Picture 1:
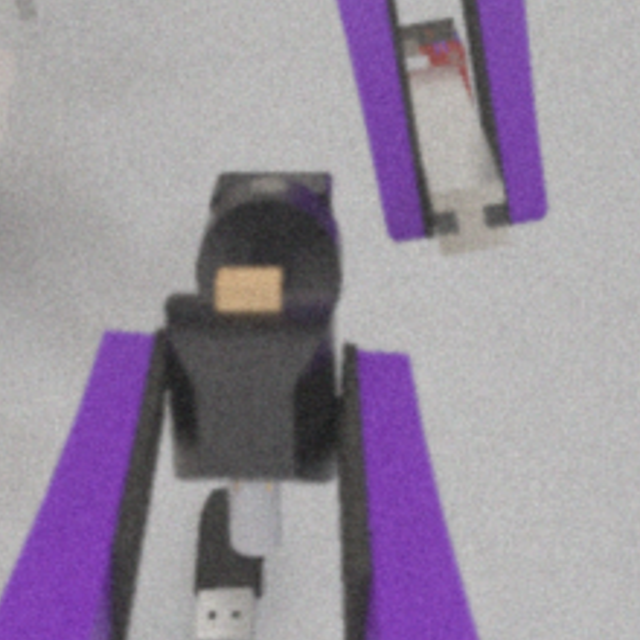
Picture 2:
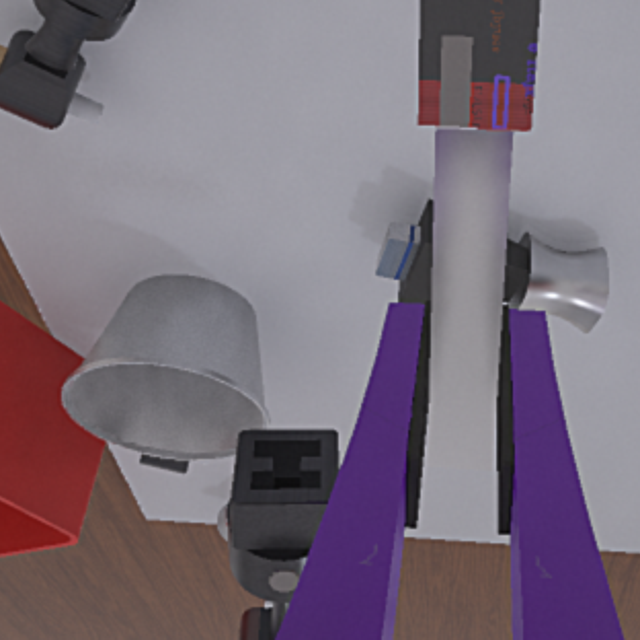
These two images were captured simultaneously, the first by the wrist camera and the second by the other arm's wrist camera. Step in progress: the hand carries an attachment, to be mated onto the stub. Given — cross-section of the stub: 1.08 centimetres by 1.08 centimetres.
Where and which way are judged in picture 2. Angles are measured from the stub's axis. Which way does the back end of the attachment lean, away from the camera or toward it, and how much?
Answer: Toward the camera, 2 degrees.

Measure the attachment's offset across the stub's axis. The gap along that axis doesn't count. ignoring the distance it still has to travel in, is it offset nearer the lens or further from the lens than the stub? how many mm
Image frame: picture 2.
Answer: nearer the lens, 1 mm

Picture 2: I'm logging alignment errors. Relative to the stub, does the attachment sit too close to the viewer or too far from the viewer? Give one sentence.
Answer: It sits too close to the viewer.

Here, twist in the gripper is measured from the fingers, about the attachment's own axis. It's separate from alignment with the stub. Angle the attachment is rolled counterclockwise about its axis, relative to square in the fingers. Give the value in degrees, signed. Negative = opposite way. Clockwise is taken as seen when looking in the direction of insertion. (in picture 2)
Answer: 5

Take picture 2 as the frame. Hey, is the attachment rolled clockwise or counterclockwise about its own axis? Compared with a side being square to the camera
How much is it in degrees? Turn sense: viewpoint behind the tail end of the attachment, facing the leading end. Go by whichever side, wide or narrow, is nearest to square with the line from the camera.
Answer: counterclockwise, 2°

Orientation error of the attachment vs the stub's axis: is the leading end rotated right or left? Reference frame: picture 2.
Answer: right

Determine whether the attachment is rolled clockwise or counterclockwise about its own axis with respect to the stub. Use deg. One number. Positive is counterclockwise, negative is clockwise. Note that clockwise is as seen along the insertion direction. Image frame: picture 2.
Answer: -8
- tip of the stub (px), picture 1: [471, 219]
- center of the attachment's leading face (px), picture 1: [275, 226]
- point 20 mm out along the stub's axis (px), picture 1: [488, 274]
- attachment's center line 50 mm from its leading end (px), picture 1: [253, 375]
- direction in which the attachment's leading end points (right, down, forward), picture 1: [0.12, -0.26, 0.96]
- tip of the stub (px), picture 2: [460, 445]
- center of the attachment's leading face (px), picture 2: [286, 463]
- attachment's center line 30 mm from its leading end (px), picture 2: [287, 589]
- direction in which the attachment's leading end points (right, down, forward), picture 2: [0.05, -0.90, -0.43]
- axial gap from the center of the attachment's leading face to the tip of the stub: 2 mm
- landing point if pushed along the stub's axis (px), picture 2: [286, 454]
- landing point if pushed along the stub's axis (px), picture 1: [275, 220]

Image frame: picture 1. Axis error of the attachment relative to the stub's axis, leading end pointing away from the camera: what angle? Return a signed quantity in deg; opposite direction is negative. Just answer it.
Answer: 2

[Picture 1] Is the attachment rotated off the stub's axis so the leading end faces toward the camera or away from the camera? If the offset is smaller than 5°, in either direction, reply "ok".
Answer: ok

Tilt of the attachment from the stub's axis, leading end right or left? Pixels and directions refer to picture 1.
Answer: right

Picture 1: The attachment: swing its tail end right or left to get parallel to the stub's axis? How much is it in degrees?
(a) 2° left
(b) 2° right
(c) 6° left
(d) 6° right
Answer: b
